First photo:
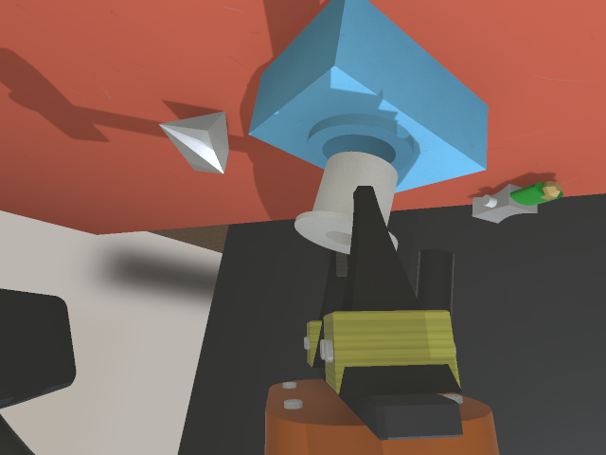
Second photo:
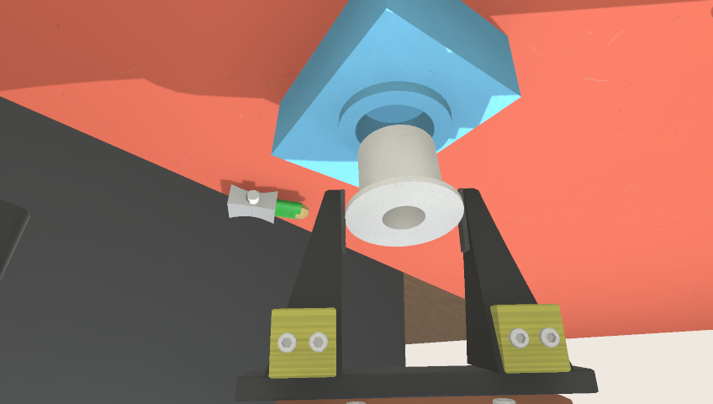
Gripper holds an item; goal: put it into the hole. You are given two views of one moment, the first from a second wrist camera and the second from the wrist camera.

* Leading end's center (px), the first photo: (361, 172)
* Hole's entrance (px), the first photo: (358, 153)
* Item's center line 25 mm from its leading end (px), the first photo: (345, 231)
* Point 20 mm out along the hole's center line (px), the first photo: (351, 201)
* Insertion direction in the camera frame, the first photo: [0.16, -0.96, 0.25]
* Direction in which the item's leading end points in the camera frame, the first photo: [0.28, -0.91, 0.30]
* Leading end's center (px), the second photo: (396, 153)
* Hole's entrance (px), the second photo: (394, 132)
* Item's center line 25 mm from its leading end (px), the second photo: (402, 210)
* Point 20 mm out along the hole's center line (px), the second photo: (395, 178)
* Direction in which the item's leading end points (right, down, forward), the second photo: [-0.02, -0.82, 0.57]
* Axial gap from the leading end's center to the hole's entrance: 7.9 mm
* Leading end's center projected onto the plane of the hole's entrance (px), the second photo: (395, 135)
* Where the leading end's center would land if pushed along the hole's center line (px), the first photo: (363, 153)
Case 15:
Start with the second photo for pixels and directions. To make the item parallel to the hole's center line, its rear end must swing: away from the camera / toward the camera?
Away
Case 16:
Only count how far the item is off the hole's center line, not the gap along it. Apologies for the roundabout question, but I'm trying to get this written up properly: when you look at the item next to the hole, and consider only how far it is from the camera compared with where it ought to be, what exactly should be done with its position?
Move it closer to the camera
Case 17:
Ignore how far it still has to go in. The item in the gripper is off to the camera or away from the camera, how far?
Away from the camera, 2.1 mm.
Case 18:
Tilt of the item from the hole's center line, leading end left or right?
Left
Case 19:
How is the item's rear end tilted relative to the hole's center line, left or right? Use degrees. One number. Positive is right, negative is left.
4
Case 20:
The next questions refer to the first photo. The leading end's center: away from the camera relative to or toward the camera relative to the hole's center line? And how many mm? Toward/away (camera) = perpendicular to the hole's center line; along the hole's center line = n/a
Toward, 0.4 mm
